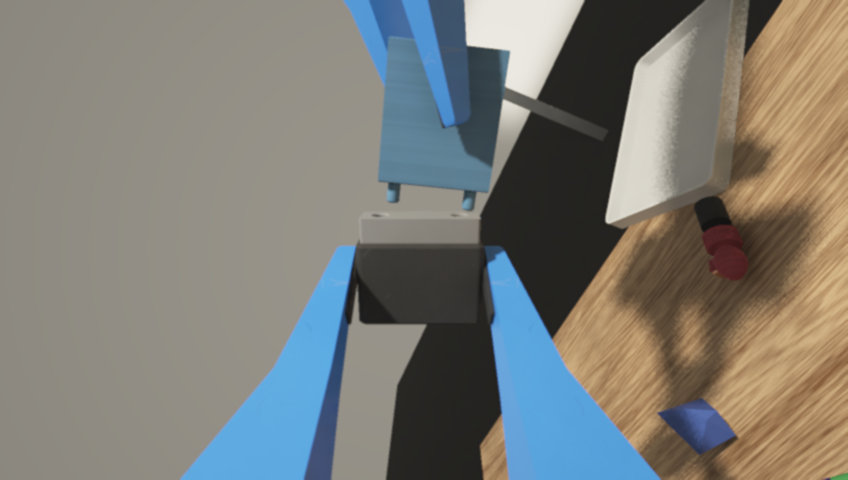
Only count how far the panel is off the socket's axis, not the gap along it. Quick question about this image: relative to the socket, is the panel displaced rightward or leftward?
It's displaced rightward.
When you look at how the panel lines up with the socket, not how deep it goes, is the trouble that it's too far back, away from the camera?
Yes
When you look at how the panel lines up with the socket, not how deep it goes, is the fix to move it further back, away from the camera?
No
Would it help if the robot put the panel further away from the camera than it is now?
No
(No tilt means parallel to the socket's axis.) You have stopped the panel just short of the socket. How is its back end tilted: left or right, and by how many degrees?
Right, 6°
